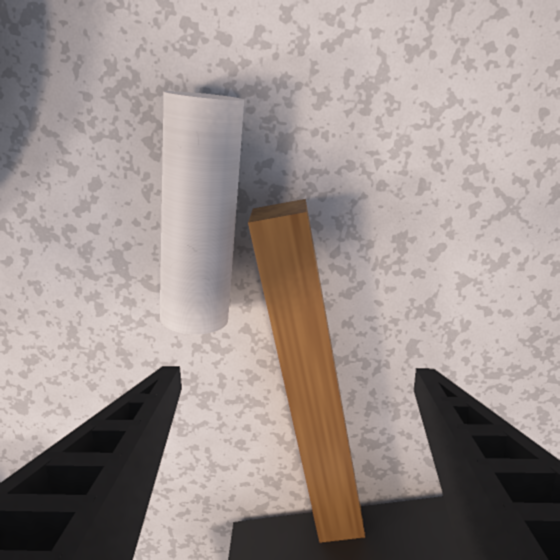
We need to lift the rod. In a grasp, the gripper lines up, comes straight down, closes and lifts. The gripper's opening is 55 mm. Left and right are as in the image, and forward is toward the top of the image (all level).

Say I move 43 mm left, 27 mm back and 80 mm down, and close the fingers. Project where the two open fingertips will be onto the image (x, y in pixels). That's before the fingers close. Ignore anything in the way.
(122, 325) and (258, 326)

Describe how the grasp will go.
It slips out of the fingers as they lift.

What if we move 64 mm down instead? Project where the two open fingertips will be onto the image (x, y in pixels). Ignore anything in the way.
(219, 278) and (376, 278)
